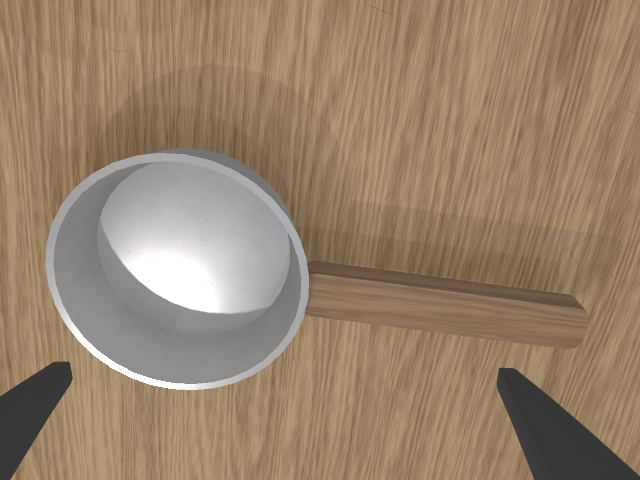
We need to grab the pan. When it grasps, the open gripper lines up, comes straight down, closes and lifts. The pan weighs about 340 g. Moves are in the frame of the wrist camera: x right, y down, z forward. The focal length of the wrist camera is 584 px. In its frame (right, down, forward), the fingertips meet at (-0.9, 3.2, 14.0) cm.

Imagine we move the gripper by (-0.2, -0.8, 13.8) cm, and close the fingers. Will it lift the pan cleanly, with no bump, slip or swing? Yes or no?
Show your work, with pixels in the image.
Open fingertips: (189, 288) and (403, 290)
Their height above the table: 2.2 cm
Way in: a finger hits the pan at (407, 306).
Answer: No

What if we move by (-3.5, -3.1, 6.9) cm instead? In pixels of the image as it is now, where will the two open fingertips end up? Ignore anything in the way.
(55, 240) and (340, 243)

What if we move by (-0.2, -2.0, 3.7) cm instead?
(118, 276) and (454, 281)
